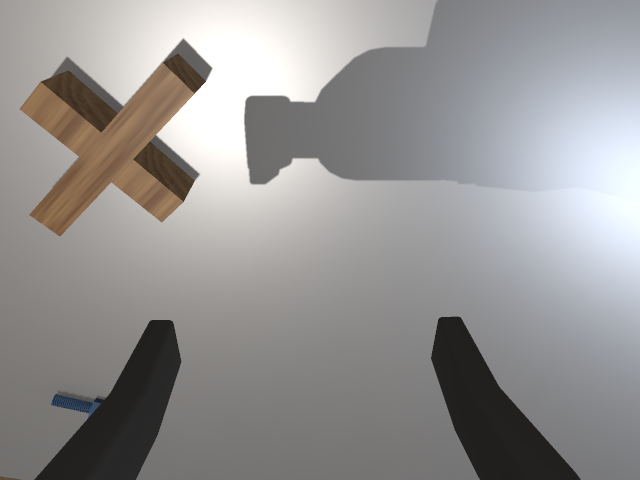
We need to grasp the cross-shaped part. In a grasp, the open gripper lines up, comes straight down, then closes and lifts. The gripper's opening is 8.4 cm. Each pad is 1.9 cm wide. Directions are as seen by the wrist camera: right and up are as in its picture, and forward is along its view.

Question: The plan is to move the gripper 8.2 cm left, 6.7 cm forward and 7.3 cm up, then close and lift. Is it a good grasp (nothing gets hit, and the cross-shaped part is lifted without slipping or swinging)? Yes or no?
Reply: Yes

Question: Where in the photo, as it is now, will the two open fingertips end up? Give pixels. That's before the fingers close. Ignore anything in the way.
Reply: (49, 156) and (227, 156)

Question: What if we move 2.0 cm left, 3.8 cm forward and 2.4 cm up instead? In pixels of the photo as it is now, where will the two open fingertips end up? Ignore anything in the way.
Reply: (157, 261) and (362, 260)

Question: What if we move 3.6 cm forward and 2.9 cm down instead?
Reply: (205, 393) and (412, 390)

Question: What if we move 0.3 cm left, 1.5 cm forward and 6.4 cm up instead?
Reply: (183, 153) and (415, 153)

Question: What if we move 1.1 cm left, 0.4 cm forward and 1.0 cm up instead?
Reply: (148, 309) and (398, 306)

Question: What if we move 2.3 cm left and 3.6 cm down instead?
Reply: (105, 454) and (363, 449)

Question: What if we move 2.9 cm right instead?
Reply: (265, 342) and (521, 339)
